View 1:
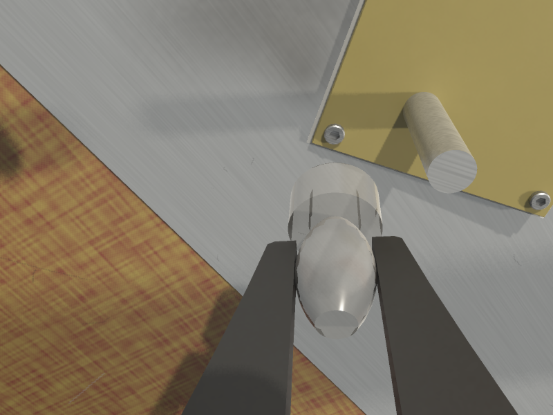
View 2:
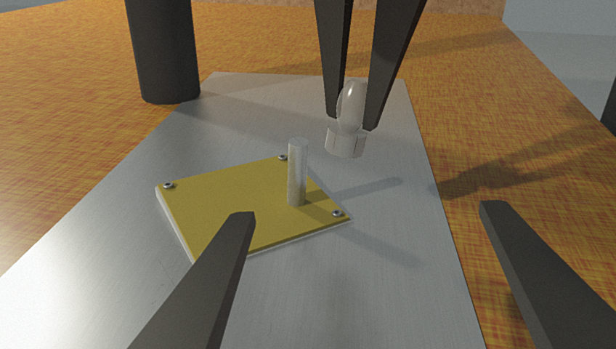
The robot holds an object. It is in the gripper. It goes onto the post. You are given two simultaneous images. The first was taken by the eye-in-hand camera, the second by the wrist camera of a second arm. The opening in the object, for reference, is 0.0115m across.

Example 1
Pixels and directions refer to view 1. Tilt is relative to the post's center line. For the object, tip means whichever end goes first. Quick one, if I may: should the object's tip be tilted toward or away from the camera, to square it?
Away
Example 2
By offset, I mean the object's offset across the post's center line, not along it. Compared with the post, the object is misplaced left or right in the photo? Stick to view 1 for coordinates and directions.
Left
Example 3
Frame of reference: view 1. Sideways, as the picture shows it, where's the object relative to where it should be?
Too far left
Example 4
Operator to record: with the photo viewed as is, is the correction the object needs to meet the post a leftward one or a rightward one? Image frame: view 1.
Rightward
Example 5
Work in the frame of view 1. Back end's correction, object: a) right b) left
a
